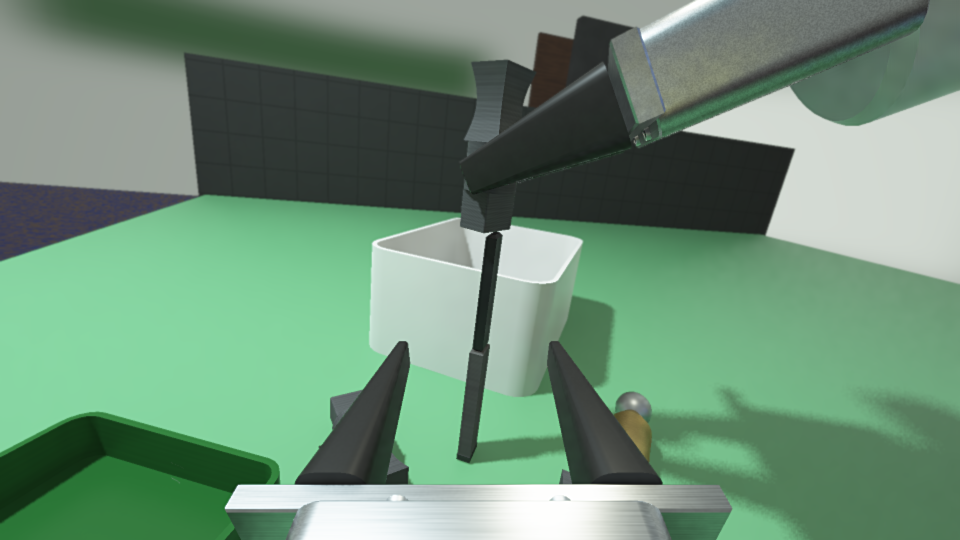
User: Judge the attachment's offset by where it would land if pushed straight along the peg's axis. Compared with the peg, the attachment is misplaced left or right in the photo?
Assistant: Left
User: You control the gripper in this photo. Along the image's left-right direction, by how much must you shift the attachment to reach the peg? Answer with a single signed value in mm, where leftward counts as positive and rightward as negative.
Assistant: -4 mm
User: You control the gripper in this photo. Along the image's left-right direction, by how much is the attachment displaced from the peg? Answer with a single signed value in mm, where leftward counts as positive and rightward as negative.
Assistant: +4 mm
